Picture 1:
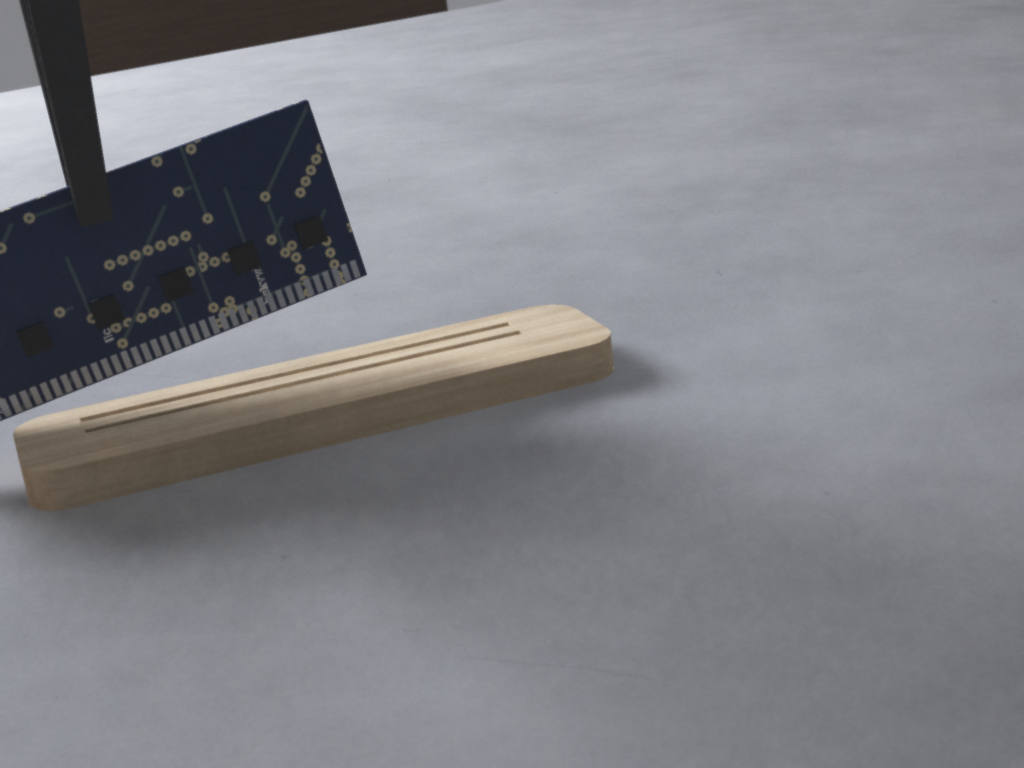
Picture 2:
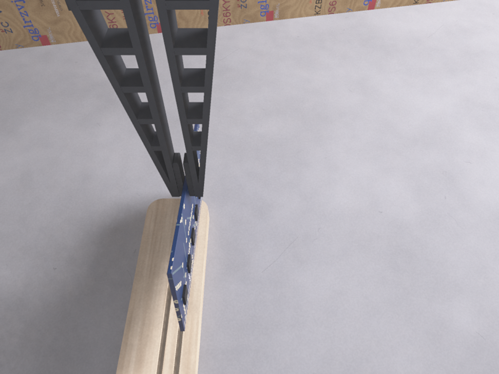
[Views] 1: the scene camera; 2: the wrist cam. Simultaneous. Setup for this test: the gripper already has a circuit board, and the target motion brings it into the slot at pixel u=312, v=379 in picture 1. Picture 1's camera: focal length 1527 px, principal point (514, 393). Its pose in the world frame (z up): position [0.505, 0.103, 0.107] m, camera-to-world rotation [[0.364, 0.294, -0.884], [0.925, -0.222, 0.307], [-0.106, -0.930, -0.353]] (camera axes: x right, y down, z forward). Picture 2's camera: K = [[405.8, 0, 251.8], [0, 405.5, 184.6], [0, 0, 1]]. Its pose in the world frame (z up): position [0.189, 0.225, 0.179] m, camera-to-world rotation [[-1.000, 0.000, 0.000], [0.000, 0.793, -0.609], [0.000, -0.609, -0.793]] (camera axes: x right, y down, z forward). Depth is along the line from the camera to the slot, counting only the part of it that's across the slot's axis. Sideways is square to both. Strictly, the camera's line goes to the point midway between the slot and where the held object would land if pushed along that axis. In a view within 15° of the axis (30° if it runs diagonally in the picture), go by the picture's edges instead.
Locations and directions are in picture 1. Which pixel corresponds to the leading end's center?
(160, 356)
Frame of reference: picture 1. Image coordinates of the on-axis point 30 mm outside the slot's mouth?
(288, 230)
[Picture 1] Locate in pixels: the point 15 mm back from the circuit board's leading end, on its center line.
(131, 286)
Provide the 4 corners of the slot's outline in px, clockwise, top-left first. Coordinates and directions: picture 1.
(93, 427), (511, 332), (515, 334), (94, 430)
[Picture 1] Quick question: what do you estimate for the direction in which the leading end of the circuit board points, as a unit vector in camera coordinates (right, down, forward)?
[0.27, 0.88, 0.40]
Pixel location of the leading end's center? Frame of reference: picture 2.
(194, 241)
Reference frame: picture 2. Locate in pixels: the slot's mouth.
(167, 305)
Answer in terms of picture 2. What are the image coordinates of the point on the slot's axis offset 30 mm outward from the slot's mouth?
(154, 275)
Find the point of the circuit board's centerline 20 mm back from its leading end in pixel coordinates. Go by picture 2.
(190, 211)
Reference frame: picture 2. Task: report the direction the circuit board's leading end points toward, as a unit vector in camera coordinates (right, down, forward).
[0.00, 0.74, 0.67]
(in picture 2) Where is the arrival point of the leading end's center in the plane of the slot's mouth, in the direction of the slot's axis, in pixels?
(196, 249)
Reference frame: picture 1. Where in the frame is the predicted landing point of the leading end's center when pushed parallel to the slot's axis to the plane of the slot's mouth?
(167, 394)
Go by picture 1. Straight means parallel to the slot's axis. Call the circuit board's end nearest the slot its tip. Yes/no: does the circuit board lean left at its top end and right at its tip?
yes
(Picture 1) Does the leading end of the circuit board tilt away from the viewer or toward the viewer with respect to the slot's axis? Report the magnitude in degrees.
1.5° away
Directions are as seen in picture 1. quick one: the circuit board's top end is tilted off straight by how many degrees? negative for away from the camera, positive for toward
+1.5°
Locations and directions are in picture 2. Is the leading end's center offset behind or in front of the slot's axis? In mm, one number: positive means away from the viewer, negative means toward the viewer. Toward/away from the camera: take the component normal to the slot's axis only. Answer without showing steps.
+21.2
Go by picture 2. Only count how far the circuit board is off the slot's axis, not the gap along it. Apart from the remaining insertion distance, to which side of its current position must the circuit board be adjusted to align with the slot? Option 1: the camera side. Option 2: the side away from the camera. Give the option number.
1
